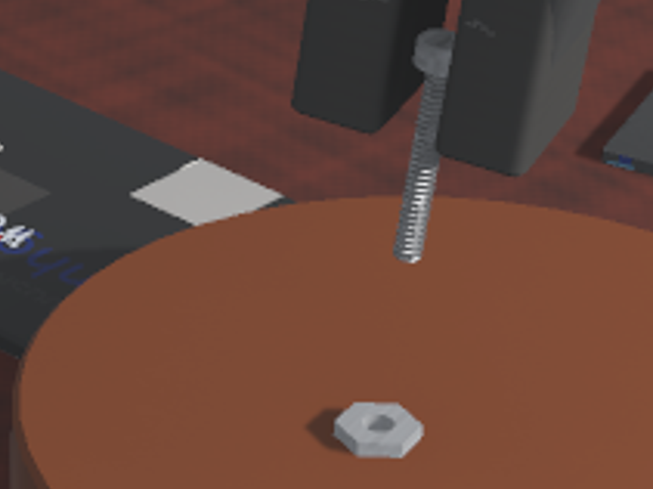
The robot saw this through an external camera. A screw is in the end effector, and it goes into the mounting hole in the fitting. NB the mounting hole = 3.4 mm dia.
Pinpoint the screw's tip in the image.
(406, 256)
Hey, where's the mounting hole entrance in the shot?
(378, 423)
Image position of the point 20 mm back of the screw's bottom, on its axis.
(441, 71)
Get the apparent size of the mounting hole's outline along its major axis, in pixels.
33 px
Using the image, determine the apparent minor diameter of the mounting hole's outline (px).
17 px
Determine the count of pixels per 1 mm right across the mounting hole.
9.7
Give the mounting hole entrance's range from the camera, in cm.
32.4 cm
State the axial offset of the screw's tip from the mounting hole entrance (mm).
20.5 mm
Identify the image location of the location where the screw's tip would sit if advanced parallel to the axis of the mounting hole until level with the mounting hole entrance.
(389, 432)
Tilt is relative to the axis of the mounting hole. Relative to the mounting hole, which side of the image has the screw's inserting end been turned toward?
Left
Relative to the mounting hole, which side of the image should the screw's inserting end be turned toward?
Right
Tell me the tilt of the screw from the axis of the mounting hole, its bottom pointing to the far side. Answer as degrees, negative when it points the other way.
-2
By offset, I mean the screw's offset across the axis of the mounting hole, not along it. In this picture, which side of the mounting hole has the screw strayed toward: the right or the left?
It has strayed toward the right.
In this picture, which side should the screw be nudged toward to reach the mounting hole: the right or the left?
It should be nudged toward the left.
